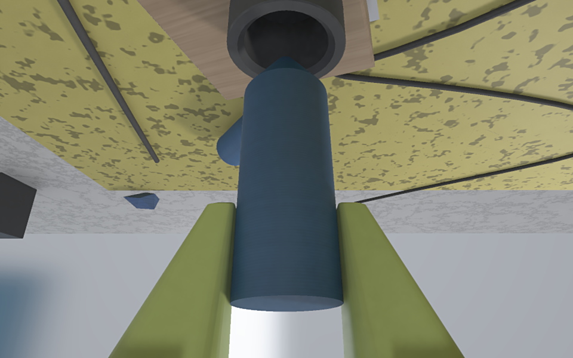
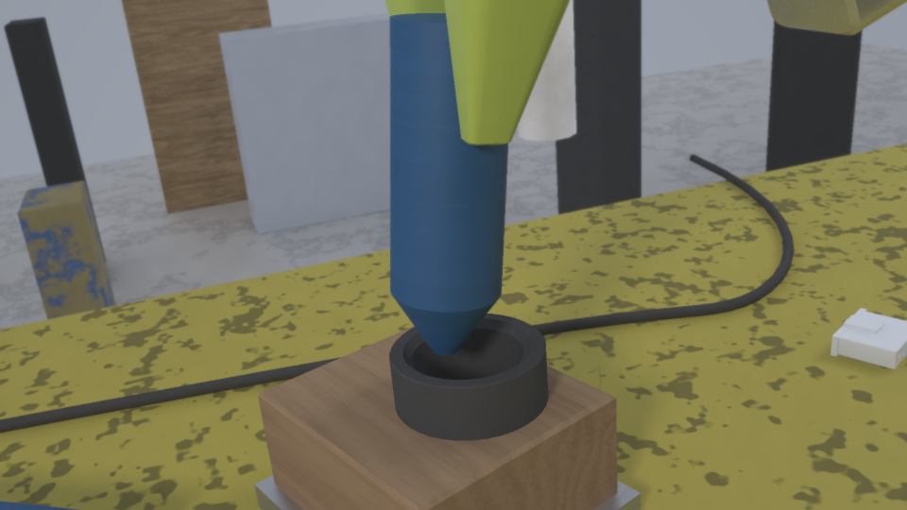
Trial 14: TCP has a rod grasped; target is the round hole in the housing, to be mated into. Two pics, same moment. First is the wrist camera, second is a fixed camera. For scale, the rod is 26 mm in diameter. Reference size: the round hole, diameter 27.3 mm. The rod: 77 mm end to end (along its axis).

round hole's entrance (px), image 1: (286, 50)
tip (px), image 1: (285, 63)
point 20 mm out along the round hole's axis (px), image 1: (286, 102)
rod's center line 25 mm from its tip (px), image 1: (285, 123)
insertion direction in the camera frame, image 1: [0.00, -0.93, 0.37]
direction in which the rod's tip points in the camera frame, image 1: [0.00, -0.88, 0.47]
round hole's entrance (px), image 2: (467, 346)
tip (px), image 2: (444, 349)
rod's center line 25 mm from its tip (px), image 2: (446, 251)
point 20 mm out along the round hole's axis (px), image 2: (460, 270)
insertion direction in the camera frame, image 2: [0.08, 0.93, 0.37]
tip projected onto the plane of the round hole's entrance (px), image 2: (444, 351)
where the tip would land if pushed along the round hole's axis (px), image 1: (285, 62)

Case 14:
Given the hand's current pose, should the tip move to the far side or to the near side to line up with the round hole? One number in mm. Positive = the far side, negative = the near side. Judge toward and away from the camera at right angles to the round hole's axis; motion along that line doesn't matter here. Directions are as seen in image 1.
-5.7

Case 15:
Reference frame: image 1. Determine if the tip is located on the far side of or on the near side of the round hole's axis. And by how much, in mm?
5.7 mm to the far side

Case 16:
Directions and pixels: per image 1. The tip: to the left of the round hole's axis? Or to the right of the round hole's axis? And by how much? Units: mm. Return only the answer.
0.2 mm left

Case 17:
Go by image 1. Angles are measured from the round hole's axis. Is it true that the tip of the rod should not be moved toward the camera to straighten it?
No

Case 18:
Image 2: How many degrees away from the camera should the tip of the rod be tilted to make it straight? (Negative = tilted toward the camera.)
2°

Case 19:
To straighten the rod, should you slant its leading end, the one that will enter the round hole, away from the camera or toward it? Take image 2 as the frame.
away

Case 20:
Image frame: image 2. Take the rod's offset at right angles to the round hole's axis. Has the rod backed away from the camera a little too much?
No

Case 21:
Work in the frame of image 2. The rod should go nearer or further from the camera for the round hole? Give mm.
Further, 1.5 mm.
